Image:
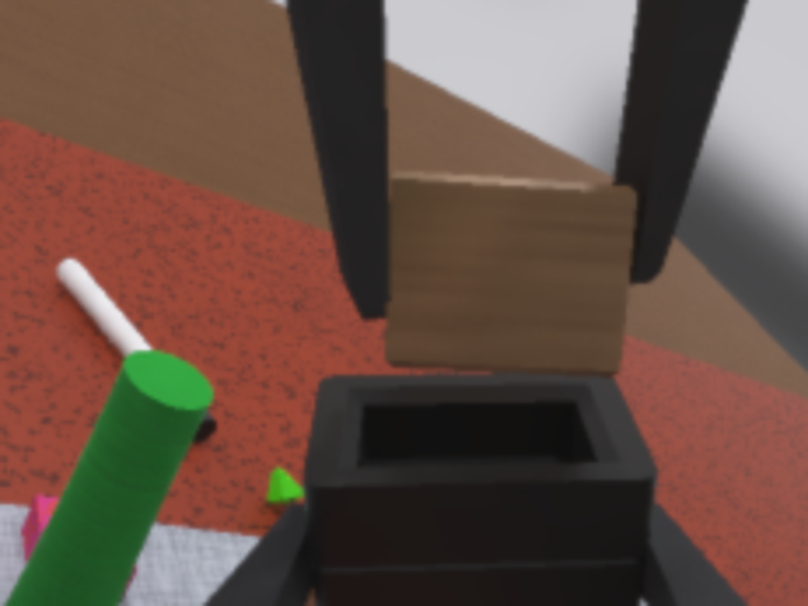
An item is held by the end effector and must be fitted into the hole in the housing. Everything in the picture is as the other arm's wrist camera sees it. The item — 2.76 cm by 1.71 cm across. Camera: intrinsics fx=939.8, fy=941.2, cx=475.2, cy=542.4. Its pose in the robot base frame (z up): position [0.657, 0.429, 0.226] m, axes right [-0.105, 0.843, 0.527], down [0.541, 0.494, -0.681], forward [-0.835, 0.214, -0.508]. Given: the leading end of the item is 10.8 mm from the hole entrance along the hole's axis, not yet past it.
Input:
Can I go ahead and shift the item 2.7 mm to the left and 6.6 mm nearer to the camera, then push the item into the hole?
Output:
Not yet. That move goes the wrong way. Swing the item's rear end 2 degrees to the left and 18 degrees nearer to the camera, pivoting on its leading end. Shift the item 2.7 mm to the left and 6.6 mm further from the camera. Then guide it straight in.
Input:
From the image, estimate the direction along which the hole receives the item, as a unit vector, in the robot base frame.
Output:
[0.00, 0.52, -0.85]
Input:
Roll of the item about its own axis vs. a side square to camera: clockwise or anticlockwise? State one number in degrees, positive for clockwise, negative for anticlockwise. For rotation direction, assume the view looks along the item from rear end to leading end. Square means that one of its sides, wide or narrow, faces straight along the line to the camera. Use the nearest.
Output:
-6
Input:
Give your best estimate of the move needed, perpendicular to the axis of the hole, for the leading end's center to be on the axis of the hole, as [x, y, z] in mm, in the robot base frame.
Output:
[-6.3, -2.8, -1.7]
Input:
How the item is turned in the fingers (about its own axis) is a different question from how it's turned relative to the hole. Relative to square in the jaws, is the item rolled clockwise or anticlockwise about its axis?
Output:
Clockwise
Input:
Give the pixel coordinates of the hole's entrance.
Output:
[474, 421]
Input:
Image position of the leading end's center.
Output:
[496, 366]
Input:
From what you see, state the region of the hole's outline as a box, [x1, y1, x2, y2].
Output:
[355, 388, 602, 460]
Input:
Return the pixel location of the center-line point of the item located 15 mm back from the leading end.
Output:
[503, 240]
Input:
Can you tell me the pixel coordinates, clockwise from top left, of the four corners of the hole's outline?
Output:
[361, 392], [576, 388], [602, 455], [355, 460]
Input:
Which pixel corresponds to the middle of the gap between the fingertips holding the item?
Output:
[503, 287]
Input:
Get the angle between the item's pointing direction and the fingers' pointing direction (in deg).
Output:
28 degrees
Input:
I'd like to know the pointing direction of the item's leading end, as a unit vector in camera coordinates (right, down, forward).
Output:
[-0.05, 0.96, 0.26]
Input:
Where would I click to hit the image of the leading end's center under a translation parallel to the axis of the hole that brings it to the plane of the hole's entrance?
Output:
[494, 444]
